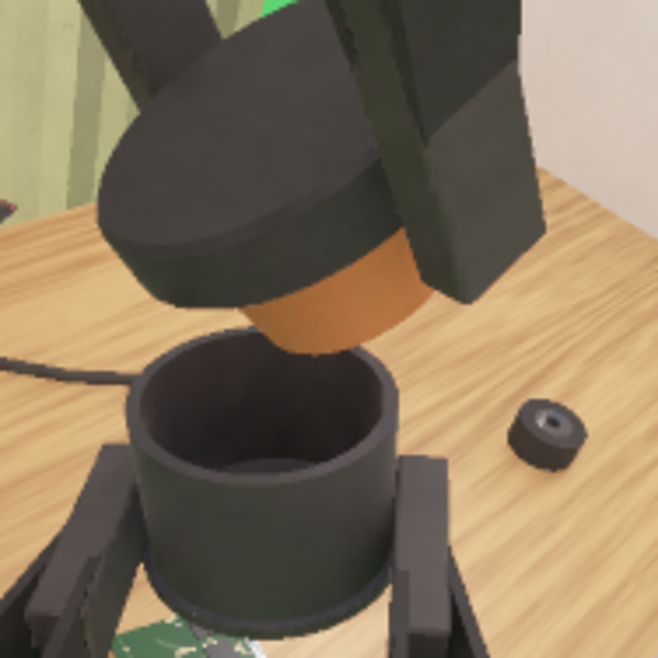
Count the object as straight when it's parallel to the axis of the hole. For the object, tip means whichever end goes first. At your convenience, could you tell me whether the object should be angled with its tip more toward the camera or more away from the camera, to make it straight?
Toward
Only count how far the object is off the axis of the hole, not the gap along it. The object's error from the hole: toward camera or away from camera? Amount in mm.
Away from camera, 5 mm.
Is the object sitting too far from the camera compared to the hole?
Yes
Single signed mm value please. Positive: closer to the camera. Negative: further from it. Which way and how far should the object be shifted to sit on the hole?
5
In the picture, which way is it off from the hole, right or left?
right
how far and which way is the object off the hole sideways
13 mm right
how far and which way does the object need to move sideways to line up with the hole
13 mm left
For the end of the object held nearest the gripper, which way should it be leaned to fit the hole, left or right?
right
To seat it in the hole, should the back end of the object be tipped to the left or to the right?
right
